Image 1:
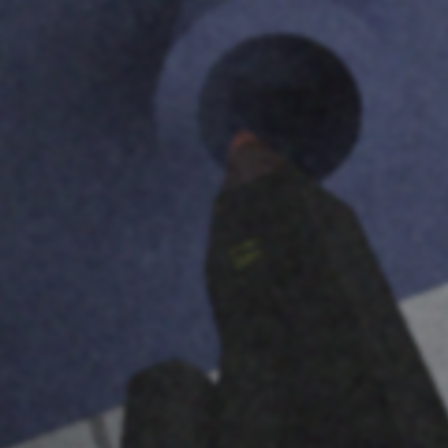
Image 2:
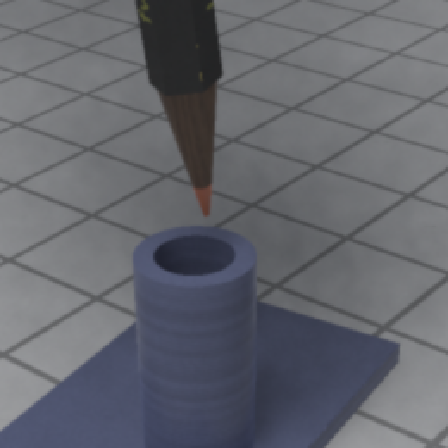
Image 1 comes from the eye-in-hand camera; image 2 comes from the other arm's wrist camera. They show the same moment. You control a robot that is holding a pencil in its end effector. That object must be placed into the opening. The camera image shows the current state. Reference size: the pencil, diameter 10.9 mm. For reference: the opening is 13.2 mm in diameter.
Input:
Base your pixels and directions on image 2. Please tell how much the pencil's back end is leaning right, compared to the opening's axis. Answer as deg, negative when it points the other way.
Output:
-7

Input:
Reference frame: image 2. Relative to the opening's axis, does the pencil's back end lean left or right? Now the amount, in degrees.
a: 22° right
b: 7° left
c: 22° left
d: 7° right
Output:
b

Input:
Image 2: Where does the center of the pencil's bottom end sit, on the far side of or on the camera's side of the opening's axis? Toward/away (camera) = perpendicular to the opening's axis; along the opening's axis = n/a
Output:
far side

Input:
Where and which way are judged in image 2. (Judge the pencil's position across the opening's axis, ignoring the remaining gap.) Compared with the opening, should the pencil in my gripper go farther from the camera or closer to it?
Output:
It should go closer to the camera.

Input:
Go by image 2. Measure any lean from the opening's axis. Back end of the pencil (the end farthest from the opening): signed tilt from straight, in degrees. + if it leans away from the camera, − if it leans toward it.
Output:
-5°

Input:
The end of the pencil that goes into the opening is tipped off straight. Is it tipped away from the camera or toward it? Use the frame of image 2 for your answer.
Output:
away

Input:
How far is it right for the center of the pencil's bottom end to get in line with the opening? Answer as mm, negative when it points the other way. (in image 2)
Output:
-2.1

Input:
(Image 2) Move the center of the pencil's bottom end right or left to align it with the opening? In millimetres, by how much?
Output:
left, 2.1 mm
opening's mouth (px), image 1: (280, 113)
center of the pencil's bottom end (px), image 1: (242, 138)
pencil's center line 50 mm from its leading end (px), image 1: (338, 412)
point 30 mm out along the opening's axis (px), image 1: (270, 243)
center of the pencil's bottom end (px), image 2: (206, 214)
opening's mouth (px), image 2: (194, 255)
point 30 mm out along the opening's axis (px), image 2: (189, 72)
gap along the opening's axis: 6.2 mm
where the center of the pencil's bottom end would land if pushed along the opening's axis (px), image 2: (207, 249)
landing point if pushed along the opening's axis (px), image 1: (245, 115)
